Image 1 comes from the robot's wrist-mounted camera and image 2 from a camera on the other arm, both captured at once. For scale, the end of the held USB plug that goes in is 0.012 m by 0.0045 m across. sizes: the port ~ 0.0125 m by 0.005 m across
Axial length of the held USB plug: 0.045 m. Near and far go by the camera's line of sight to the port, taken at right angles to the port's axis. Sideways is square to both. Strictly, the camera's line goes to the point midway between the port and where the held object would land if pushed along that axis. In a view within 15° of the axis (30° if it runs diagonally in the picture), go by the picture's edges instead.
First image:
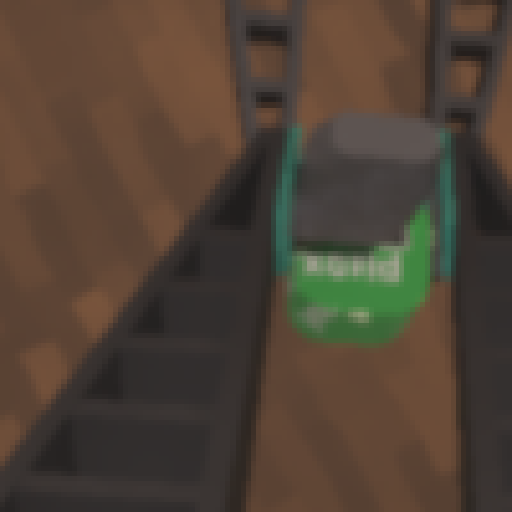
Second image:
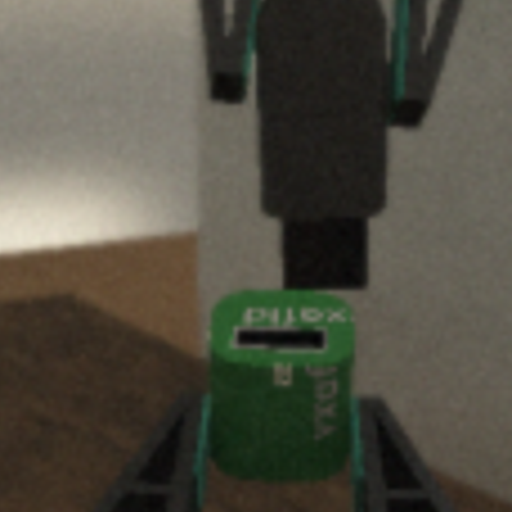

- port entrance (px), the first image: [367, 227]
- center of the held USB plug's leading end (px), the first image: [330, 243]
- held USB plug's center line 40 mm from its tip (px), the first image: [379, 149]
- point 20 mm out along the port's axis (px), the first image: [385, 185]
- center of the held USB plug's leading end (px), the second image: [325, 282]
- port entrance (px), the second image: [280, 338]
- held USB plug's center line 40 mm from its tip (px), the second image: [320, 11]
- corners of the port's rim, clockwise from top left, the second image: [237, 328], [324, 330], [324, 349], [235, 347]
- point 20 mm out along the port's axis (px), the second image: [282, 211]
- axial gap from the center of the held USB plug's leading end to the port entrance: 6 mm
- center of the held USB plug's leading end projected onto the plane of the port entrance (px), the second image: [323, 321]
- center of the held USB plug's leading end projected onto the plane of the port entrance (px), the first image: [325, 255]
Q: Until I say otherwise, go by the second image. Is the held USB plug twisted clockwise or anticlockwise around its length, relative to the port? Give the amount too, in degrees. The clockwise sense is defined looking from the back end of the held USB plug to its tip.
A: 0°
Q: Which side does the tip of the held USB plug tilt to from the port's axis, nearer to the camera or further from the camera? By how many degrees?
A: 0°
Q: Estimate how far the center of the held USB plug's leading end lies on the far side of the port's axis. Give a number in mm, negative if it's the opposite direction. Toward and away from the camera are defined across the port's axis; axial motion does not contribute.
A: 5
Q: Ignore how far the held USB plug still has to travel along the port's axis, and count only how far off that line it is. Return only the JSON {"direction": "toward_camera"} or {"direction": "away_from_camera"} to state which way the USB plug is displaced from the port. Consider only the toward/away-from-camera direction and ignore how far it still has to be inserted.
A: {"direction": "away_from_camera"}
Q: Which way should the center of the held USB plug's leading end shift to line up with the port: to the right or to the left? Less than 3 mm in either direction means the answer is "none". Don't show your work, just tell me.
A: left
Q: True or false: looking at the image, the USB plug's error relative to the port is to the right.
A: True
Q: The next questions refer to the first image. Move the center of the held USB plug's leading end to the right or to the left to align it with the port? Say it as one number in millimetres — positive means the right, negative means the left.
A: 4
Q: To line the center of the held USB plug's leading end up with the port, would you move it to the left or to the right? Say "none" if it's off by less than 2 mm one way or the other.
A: right
